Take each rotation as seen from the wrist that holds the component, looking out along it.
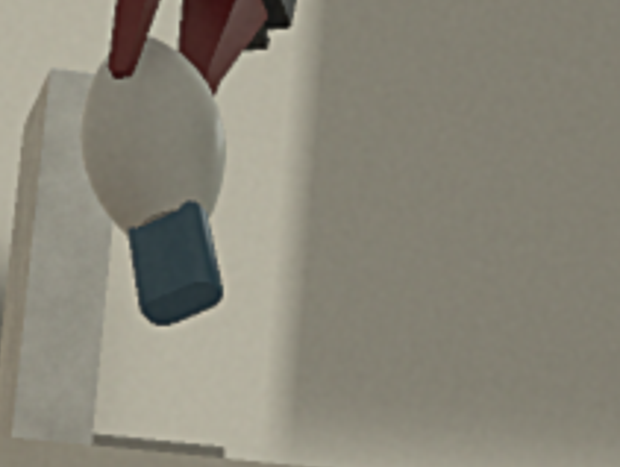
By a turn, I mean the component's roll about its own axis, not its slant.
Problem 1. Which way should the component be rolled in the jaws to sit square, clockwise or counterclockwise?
counterclockwise
